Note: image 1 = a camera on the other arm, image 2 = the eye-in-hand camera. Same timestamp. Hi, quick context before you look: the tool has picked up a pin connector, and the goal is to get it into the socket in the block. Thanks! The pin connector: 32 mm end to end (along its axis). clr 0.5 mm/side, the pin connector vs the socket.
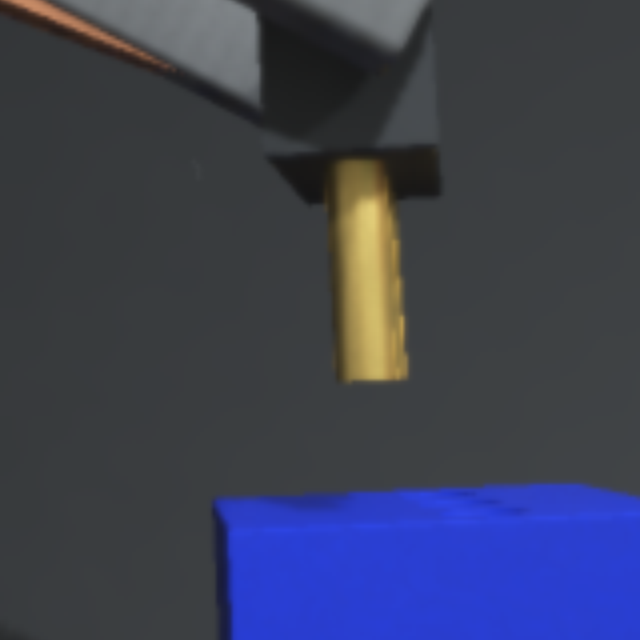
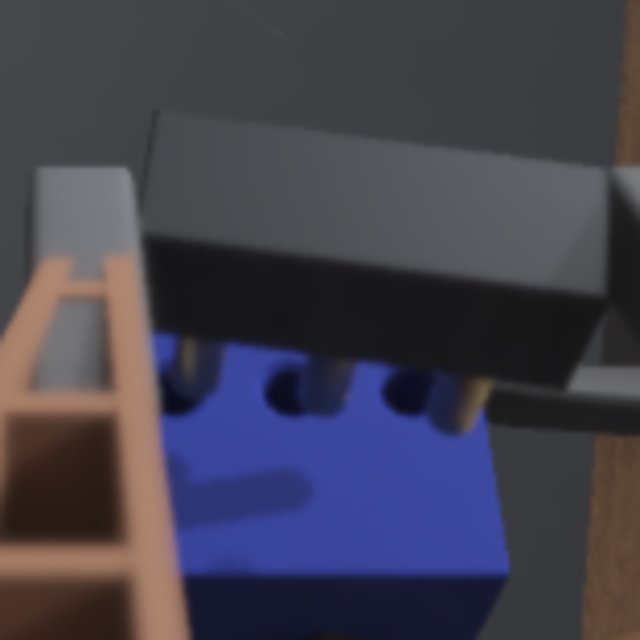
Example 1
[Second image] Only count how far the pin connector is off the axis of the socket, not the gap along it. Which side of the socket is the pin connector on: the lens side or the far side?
the lens side
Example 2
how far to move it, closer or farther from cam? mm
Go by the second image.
farther, 6.3 mm
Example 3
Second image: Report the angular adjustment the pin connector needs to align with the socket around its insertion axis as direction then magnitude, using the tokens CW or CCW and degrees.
CCW 9.5
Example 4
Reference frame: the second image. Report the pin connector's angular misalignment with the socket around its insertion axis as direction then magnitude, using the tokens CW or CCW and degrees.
CW 9.5
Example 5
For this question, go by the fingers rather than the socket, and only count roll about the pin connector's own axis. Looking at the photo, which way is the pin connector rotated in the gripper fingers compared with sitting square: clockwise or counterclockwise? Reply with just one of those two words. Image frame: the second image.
clockwise
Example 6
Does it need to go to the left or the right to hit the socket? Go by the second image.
left
